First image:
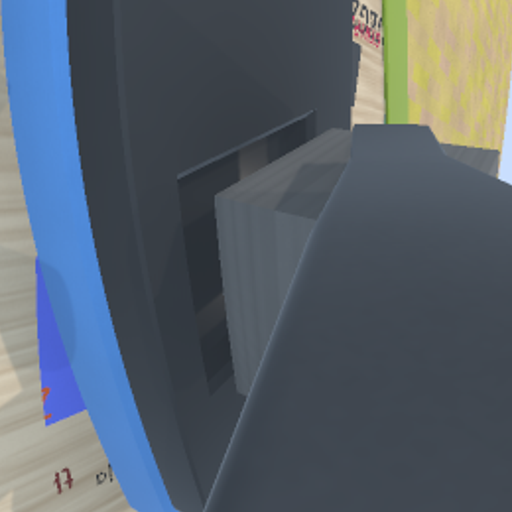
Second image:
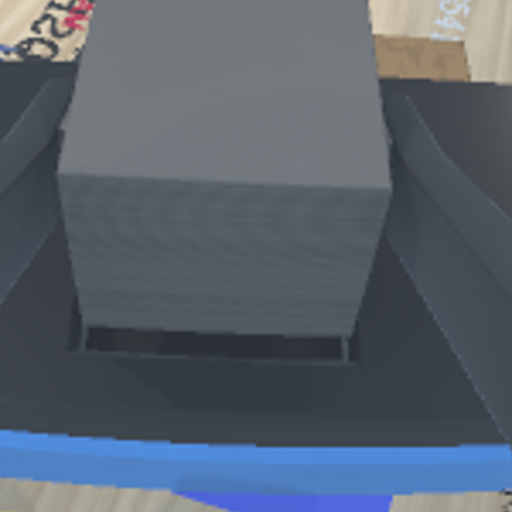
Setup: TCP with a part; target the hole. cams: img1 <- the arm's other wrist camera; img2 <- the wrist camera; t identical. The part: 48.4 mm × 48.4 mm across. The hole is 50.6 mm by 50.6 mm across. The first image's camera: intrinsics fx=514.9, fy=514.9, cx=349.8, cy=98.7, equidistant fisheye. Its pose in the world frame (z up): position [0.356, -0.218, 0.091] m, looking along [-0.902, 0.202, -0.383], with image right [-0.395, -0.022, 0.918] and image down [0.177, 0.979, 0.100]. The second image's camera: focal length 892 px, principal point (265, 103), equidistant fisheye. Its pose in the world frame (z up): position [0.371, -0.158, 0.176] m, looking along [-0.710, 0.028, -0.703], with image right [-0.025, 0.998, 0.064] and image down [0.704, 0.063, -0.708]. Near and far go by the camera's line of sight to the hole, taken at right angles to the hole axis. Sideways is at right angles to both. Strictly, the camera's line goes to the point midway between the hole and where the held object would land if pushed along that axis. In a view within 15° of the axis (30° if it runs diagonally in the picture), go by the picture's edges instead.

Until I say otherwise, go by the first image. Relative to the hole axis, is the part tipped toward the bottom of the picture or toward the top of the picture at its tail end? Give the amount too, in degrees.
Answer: 0°
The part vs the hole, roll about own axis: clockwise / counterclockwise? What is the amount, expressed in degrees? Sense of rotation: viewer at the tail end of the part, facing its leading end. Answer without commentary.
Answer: 0°
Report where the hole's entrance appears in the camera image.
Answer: (264, 245)
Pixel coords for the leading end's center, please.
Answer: (285, 253)
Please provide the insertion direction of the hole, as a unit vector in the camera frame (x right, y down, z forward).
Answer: [-0.92, -0.10, 0.38]
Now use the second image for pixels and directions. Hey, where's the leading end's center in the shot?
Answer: (221, 226)
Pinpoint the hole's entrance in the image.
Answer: (218, 242)
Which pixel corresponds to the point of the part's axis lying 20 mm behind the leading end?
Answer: (224, 159)
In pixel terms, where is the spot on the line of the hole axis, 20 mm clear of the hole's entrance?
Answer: (220, 178)
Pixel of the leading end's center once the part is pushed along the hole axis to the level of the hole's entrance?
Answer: (220, 244)
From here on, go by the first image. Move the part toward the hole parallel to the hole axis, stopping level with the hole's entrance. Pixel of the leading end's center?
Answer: (263, 247)
